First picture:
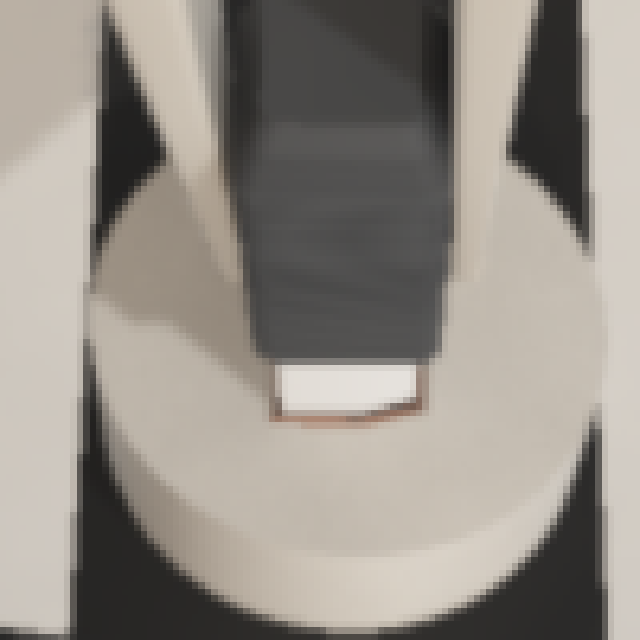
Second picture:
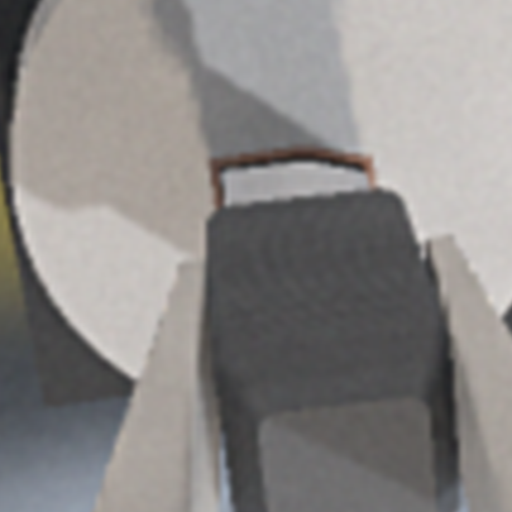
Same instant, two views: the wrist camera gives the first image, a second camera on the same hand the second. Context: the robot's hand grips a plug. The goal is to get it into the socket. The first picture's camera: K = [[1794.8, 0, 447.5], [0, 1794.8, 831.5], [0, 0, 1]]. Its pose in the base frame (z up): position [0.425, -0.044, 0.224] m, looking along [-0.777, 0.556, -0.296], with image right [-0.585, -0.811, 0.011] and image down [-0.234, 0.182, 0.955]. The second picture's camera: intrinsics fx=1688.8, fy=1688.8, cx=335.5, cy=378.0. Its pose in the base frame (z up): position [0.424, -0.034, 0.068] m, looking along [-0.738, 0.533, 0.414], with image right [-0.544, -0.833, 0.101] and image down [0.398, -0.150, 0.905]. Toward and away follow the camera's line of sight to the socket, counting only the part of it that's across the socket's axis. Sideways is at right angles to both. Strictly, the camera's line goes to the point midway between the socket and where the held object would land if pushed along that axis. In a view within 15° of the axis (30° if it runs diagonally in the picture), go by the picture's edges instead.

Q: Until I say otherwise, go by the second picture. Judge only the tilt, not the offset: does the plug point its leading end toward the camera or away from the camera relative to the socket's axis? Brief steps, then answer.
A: Leading end at [299, 219]
30 mm back along its center line: [326, 360]
If it were straight, that would be at [344, 334]
The difference has a component of 17.8 px away from the camera
At about 11.09 px/mm, that's 17.8 / 11.09 = 1.6 mm
Its rear end leans asin(1.6 / 30) = 3° that way, so its leading end points toward the camera
Answer: Toward
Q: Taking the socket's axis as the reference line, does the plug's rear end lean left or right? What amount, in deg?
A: Left, 4°
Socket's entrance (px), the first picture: [348, 365]
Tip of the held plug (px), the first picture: [349, 360]
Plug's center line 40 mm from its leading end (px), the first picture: [344, 124]
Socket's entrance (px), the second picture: [298, 216]
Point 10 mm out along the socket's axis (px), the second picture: [311, 250]
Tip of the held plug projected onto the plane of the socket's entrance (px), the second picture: [298, 217]
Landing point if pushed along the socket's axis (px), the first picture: [349, 365]
